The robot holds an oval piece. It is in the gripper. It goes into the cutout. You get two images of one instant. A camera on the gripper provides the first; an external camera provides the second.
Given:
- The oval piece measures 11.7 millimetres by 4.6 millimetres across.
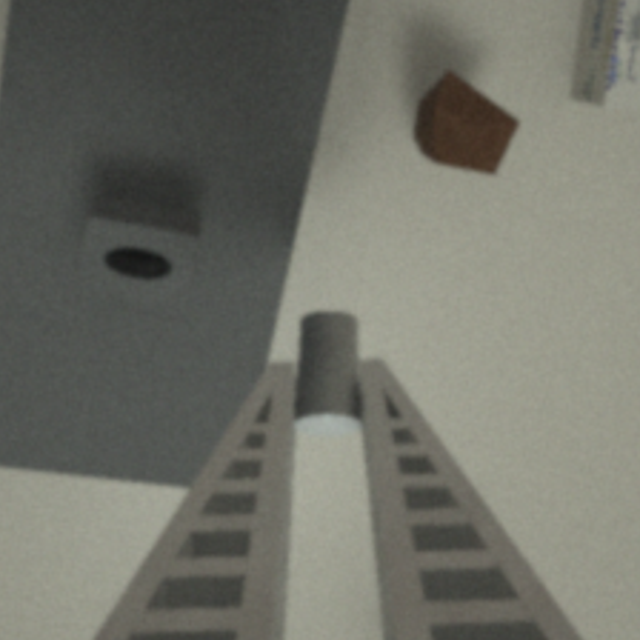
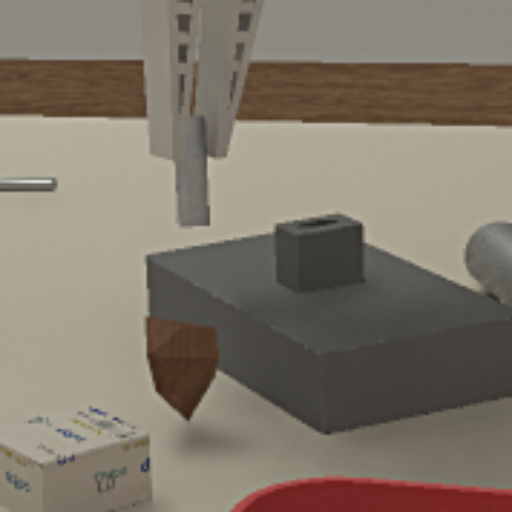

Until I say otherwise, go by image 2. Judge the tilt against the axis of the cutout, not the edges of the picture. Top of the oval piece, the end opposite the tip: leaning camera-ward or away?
Away
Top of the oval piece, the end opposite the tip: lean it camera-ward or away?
Camera-ward
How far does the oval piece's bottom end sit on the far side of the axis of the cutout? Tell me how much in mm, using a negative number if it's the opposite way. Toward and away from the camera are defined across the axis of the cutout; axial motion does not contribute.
-13.7
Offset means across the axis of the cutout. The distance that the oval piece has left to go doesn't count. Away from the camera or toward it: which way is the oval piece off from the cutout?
toward
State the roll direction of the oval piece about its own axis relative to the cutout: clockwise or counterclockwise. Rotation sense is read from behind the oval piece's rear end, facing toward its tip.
Counterclockwise
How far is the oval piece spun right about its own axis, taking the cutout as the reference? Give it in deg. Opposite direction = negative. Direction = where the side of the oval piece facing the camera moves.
14.3
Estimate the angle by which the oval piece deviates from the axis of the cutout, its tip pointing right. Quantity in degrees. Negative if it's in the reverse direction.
0.3
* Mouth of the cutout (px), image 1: (138, 263)
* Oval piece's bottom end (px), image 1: (329, 320)
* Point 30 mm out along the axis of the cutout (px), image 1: (126, 316)
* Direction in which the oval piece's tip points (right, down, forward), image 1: [0.00, -0.50, 0.87]
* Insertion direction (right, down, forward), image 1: [-0.16, -0.31, 0.94]
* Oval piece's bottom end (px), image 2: (194, 226)
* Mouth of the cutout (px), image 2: (318, 223)
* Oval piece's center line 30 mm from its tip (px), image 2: (189, 126)
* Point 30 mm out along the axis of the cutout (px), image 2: (315, 126)
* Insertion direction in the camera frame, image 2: [0.08, 0.94, 0.32]
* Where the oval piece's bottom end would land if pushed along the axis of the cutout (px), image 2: (194, 241)
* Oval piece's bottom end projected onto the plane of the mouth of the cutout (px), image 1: (325, 312)
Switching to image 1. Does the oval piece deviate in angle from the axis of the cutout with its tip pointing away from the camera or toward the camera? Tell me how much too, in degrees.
Toward, 11.0 deg
